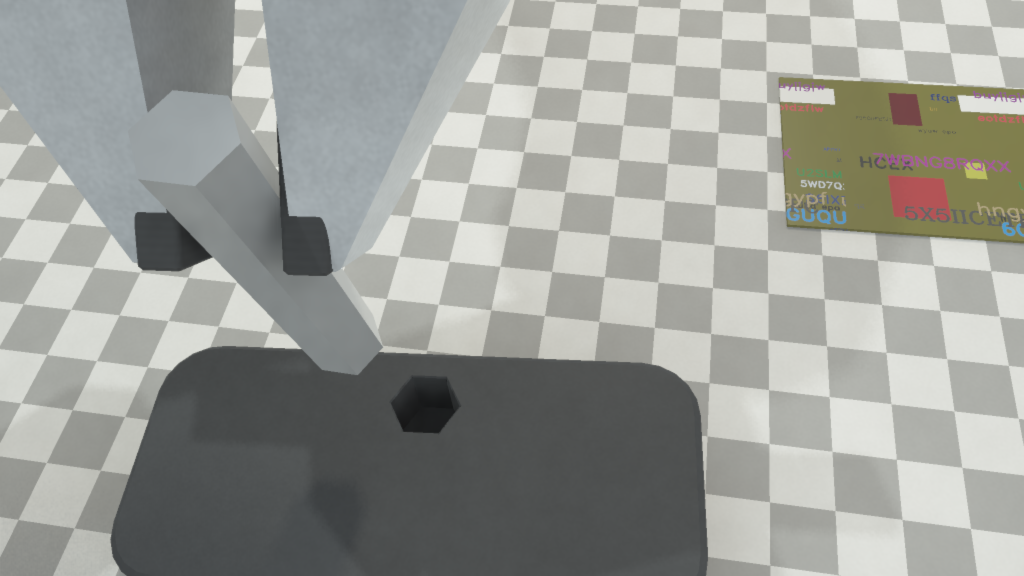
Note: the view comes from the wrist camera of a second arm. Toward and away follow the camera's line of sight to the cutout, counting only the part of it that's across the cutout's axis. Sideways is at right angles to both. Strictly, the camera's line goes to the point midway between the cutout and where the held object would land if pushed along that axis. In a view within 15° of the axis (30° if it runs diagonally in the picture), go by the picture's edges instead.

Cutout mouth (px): (424, 404)
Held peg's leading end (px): (347, 342)
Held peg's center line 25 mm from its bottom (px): (304, 287)
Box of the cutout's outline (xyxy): [392, 376, 457, 432]
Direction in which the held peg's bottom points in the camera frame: [0.09, 0.39, 0.91]
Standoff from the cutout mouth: 23.0 mm
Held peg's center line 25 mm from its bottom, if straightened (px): (313, 260)
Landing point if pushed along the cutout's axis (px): (372, 400)
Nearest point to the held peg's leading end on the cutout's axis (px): (407, 346)
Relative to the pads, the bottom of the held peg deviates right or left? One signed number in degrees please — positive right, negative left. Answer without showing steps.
1.4
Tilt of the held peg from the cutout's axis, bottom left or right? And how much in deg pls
6.2 deg right
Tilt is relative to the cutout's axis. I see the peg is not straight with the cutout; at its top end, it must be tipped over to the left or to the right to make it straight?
It must be tipped to the right.
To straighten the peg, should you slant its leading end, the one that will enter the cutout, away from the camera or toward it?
toward
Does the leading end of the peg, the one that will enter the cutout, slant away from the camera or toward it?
away
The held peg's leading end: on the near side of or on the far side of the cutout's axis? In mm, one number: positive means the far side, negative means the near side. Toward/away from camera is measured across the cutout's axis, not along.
5.1
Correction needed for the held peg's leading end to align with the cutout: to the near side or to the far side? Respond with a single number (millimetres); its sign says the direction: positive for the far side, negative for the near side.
-5.1
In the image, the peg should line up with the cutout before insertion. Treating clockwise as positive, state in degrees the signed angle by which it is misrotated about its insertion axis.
+6.6°
